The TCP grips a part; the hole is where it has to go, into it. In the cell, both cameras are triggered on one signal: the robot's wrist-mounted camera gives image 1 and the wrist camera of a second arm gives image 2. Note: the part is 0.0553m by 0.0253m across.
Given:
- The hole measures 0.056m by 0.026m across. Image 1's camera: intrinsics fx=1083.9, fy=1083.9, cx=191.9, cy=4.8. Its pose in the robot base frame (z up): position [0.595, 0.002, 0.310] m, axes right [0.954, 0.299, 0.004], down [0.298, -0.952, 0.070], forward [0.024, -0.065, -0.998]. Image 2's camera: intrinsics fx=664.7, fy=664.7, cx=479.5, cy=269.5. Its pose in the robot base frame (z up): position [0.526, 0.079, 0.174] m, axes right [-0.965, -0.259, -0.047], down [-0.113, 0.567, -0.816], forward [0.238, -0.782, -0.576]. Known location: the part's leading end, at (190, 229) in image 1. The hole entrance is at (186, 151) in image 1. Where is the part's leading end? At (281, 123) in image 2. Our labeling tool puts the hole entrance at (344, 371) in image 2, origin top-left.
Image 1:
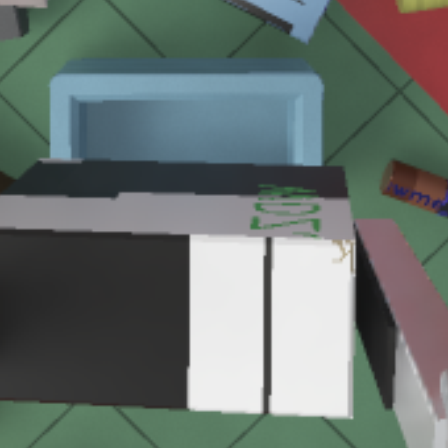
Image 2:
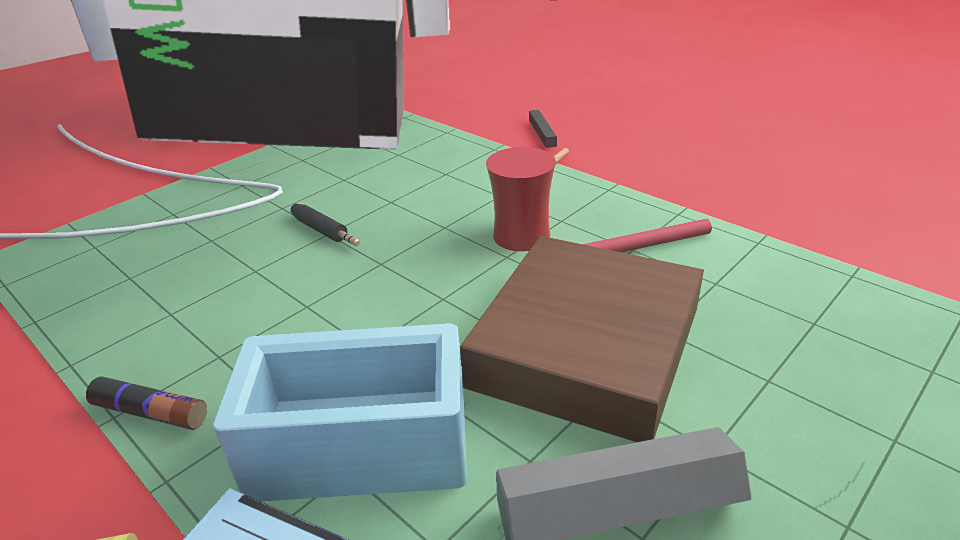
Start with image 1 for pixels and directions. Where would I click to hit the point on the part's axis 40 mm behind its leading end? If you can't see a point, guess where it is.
(161, 306)
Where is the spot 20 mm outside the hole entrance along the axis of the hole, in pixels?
(186, 168)
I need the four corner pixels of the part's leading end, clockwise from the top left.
(45, 161), (339, 169), (337, 298), (46, 287)
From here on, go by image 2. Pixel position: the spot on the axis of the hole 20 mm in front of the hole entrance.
(332, 321)
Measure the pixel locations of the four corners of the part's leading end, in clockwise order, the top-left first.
(180, 100), (400, 109), (394, 149), (143, 140)
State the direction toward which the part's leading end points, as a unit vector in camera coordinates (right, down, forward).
[-0.06, 0.82, 0.57]
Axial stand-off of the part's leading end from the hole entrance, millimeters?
81.8 mm
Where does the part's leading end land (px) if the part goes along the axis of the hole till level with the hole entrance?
(340, 377)
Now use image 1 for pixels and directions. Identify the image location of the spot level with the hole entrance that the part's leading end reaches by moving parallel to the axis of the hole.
(189, 142)
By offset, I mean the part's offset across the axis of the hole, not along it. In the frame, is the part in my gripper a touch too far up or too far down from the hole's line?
up
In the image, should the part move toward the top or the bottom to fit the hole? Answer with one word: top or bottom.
bottom
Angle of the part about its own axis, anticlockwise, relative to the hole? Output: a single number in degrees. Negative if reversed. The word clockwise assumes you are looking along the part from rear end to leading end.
0
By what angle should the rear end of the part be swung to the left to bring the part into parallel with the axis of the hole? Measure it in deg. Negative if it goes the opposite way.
-6
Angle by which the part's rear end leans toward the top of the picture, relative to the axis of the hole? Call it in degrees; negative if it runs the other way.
0
